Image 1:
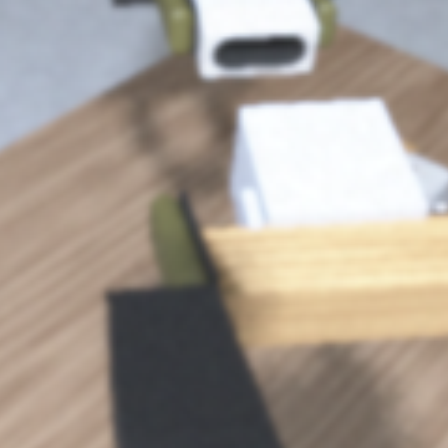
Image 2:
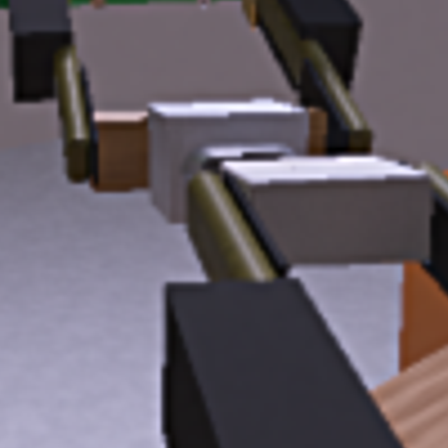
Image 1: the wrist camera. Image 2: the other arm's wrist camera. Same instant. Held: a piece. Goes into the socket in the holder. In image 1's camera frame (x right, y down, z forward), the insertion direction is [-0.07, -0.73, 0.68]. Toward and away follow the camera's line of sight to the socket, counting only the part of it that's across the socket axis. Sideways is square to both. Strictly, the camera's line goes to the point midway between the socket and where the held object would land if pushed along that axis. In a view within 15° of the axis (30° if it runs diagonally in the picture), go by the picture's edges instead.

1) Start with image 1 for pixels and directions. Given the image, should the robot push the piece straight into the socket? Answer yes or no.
No. Move the piece 2.4 mm left. Then push it straight in.
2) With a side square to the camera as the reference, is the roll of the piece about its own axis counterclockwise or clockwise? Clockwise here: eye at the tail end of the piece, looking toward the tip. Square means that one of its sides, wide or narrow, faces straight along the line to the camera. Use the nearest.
clockwise
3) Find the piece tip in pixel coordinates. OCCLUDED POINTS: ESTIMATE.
(293, 120)
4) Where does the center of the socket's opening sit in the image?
(259, 52)
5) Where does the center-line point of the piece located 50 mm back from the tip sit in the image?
(352, 298)
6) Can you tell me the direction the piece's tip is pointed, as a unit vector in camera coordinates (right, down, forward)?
[-0.07, -0.73, 0.68]
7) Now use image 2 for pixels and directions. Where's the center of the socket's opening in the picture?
(297, 197)
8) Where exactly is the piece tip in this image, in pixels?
(248, 173)
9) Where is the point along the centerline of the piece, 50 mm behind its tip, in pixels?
(201, 147)
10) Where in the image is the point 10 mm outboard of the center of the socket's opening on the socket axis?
(282, 189)
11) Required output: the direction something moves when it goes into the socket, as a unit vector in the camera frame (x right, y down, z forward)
[0.04, 0.18, -0.98]
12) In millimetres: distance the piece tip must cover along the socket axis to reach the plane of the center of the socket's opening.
26.9 mm
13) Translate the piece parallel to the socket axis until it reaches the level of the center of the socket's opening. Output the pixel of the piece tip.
(284, 193)
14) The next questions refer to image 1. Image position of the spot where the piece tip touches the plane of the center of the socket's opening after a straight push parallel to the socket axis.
(269, 48)
